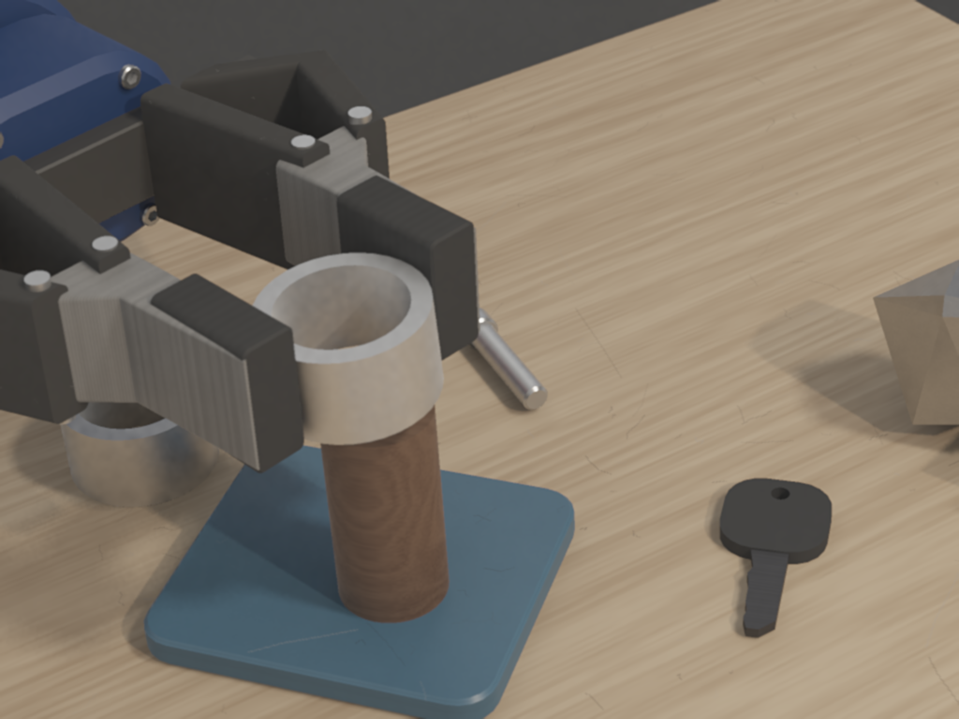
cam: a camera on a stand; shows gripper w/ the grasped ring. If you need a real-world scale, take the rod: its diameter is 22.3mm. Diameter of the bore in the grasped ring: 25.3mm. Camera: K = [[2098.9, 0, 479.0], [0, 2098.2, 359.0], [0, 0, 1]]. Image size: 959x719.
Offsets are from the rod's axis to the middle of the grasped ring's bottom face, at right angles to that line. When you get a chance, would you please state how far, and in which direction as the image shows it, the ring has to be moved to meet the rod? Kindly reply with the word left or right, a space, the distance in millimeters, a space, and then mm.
right 3.4 mm
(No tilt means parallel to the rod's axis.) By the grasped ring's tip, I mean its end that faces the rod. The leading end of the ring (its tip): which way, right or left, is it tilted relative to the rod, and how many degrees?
Right, 3°
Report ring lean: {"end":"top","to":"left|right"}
{"end":"top","to":"left"}
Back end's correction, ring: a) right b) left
a
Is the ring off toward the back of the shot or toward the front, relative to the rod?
Toward the front
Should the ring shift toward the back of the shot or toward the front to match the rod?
Toward the back
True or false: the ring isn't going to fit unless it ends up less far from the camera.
False
